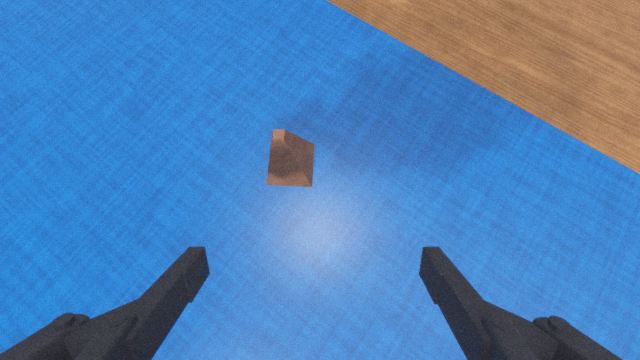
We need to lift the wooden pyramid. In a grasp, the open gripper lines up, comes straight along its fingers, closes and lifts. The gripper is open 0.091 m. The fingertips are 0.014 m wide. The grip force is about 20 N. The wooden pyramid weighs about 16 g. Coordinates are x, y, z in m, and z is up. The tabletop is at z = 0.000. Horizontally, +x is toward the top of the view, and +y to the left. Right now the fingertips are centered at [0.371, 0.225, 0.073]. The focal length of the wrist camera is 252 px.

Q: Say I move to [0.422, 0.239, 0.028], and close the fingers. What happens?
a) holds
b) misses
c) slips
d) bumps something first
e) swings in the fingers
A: b

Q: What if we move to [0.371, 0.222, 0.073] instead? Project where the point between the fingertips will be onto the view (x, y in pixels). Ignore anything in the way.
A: [320, 260]

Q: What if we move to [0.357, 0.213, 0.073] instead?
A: [342, 297]

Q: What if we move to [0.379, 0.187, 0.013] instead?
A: [375, 245]

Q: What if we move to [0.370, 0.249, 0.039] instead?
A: [272, 260]
